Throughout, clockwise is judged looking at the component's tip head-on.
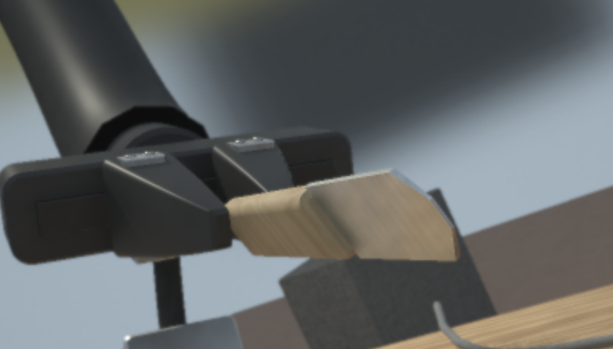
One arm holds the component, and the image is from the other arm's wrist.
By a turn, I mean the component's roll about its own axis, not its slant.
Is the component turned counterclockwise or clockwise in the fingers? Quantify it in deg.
31° counterclockwise
